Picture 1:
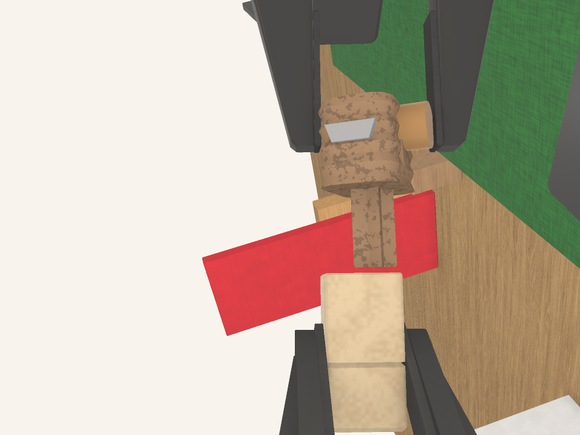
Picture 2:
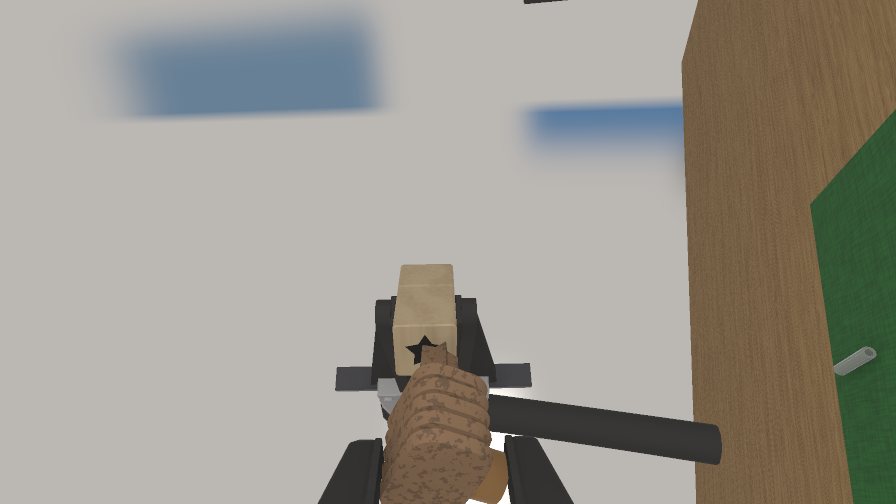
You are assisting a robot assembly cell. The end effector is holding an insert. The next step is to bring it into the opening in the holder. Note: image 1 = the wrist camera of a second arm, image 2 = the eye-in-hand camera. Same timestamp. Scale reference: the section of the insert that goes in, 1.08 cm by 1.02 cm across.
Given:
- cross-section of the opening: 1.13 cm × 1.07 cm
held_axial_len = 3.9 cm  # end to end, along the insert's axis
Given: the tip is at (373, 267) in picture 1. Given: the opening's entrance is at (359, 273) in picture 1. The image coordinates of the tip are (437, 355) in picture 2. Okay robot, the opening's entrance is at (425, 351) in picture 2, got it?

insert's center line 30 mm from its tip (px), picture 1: (367, 144)
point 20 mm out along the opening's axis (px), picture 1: (357, 191)
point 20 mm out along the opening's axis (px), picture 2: (423, 405)
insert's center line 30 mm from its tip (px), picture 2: (434, 447)
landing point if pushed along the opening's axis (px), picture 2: (437, 351)
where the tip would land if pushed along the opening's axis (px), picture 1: (373, 273)

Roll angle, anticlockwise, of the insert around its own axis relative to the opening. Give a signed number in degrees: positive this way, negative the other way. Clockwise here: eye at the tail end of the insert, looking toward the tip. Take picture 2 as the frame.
-25

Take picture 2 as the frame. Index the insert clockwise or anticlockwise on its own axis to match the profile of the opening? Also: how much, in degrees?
anticlockwise, 25 degrees

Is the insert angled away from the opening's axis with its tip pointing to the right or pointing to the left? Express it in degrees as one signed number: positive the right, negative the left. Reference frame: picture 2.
+1

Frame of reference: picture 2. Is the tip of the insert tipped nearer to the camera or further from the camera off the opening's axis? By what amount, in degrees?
nearer, 2 degrees

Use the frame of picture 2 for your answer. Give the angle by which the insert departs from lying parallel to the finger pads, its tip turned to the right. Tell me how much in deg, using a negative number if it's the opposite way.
+1

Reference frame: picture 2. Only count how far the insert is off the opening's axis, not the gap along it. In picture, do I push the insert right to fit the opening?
No

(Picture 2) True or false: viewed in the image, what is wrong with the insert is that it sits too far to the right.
True
